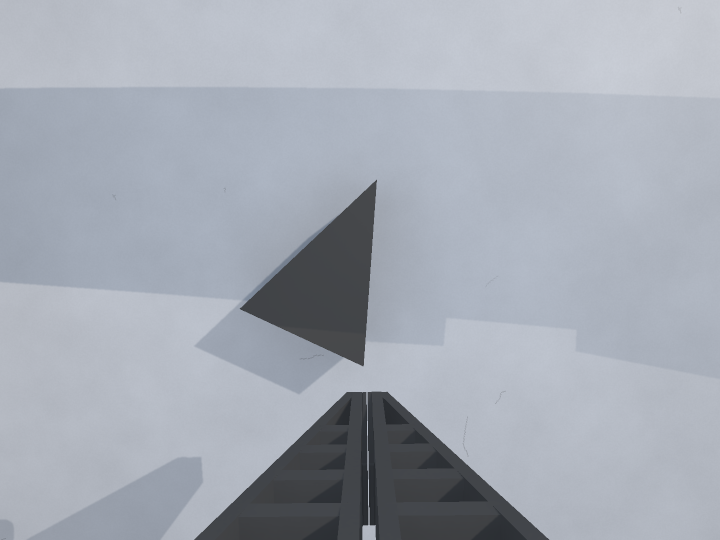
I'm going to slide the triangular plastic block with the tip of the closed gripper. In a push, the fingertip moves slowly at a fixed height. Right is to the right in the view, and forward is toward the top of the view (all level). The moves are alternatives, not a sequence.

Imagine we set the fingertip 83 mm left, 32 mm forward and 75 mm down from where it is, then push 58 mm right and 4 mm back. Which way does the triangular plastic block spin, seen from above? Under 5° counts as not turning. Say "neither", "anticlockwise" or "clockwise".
anticlockwise

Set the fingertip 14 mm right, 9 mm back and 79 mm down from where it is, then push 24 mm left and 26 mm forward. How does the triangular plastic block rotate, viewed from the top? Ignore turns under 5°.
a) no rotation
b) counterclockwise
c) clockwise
c

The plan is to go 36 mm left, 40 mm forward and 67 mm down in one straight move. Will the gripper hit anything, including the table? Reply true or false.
true

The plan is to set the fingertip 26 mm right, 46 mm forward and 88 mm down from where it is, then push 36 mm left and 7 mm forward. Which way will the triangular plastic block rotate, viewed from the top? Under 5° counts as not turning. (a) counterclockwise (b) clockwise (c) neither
a

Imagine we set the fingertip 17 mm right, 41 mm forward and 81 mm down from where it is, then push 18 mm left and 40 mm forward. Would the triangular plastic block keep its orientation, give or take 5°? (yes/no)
no

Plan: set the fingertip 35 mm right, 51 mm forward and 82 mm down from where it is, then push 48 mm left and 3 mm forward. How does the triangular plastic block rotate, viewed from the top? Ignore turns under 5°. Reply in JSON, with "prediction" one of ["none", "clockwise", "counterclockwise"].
{"prediction": "counterclockwise"}

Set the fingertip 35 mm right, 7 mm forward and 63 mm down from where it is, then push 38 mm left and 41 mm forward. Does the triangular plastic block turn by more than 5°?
Yes
